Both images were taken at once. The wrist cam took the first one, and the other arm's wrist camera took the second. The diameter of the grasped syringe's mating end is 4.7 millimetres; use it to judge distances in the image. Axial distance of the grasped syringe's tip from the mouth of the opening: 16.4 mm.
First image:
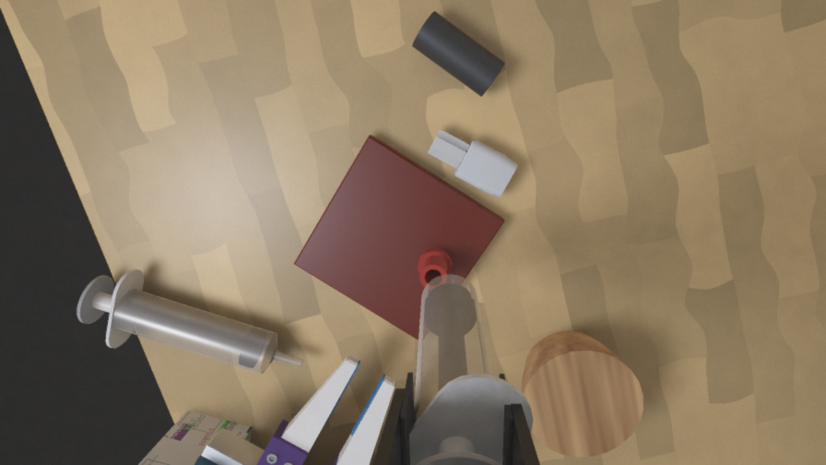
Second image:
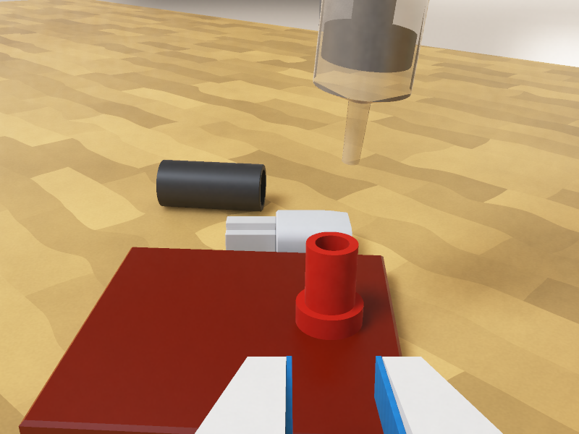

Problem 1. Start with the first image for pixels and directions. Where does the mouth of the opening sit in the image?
(433,277)
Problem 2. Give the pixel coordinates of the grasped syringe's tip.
(448,280)
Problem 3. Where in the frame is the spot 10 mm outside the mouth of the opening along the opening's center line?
(432,285)
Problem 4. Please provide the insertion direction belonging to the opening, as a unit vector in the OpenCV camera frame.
[0.08, -0.22, 0.97]
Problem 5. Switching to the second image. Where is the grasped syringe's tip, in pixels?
(350,161)
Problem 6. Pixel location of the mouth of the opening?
(332,243)
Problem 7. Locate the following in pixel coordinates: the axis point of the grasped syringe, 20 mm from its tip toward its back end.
(364,70)
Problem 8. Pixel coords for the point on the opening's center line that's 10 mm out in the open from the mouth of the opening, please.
(334,200)
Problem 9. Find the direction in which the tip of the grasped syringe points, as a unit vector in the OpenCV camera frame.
[-0.09, 0.87, 0.48]
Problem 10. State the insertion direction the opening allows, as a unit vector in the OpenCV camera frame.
[-0.01, 0.91, 0.41]
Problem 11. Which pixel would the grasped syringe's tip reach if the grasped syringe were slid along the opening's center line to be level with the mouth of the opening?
(346,229)
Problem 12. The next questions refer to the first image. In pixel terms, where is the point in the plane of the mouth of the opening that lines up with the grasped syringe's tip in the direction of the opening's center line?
(449,268)
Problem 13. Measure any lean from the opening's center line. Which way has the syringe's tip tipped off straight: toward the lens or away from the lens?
Toward the lens, by 6°.
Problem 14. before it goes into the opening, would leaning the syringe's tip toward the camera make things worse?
yes
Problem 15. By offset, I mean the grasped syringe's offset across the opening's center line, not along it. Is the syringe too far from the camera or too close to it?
Too close to the camera, by 4.6 mm.
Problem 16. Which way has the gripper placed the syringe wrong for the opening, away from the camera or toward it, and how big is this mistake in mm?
Toward the camera, 4.6 mm.
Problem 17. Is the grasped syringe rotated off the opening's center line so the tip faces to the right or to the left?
left
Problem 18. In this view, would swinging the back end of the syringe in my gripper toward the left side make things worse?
No
